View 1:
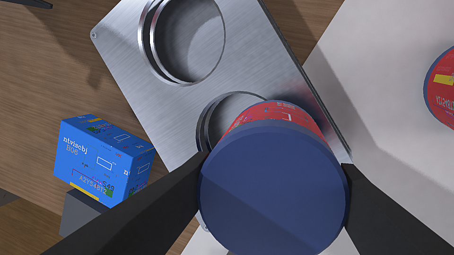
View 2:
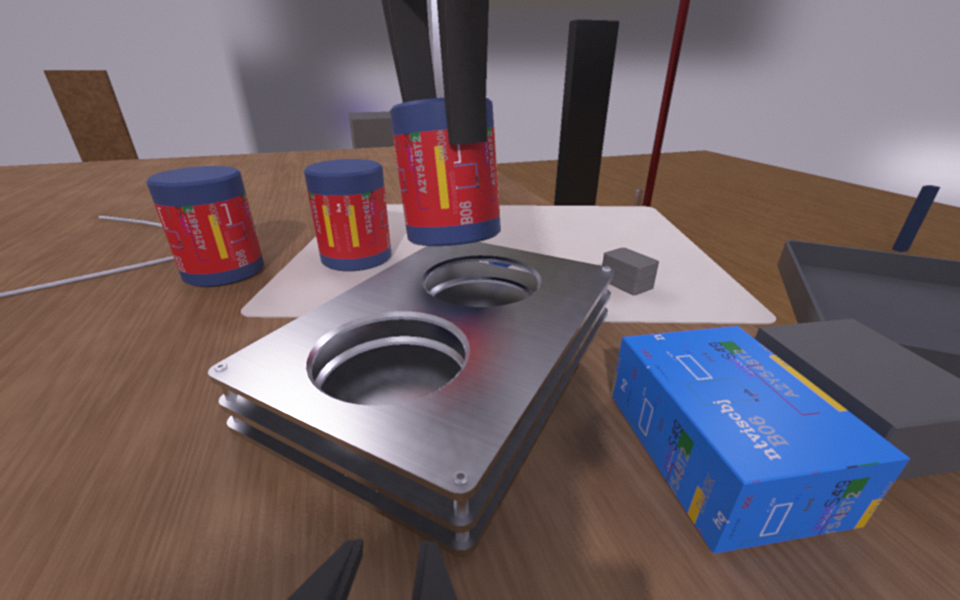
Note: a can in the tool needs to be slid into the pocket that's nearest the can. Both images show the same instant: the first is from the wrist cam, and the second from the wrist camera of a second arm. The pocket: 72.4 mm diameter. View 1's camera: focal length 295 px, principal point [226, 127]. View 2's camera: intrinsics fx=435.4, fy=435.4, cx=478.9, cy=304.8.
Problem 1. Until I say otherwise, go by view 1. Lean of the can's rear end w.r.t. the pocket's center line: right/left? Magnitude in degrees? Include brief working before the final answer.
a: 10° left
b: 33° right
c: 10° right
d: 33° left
Leading end at [273, 145]
50 mm back along its center line: [271, 173]
If it were straight, that would be at [253, 170]
The difference has a component of 17.6 px right
At about 1.93 px/mm, that's 17.6 / 1.93 = 9.1 mm
Its rear end leans asin(9.1 / 50) = 10° that way, so its leading end points left
=> c
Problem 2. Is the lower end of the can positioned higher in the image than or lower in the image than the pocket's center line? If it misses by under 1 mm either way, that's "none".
Higher
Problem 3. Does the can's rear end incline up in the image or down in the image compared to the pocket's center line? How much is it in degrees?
0°
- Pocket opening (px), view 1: [240, 140]
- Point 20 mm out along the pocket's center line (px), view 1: [231, 147]
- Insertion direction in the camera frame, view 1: [0.35, -0.20, 0.91]
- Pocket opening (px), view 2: [481, 278]
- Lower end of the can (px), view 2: [454, 236]
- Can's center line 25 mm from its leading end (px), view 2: [450, 198]
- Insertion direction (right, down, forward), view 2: [0.00, 0.87, 0.48]
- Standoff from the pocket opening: 19.2 mm
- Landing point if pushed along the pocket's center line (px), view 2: [455, 263]
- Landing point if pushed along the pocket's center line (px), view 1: [278, 138]
